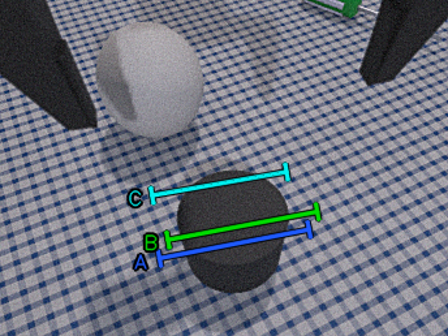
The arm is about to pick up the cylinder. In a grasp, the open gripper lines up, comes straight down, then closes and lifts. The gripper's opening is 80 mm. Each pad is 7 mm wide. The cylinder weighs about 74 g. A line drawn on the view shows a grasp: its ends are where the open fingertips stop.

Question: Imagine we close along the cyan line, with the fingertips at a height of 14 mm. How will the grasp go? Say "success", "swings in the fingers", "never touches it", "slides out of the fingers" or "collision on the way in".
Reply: never touches it
